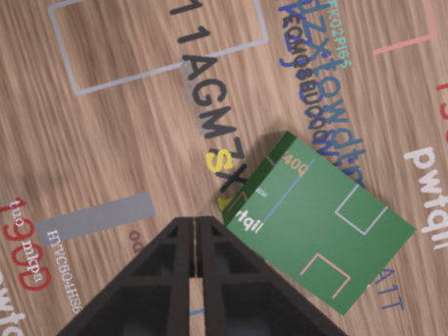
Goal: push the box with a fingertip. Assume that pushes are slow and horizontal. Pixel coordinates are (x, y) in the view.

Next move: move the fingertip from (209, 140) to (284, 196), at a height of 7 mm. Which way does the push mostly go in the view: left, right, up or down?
right

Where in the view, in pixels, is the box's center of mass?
(314, 220)

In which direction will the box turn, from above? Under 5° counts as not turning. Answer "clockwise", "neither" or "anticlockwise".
neither
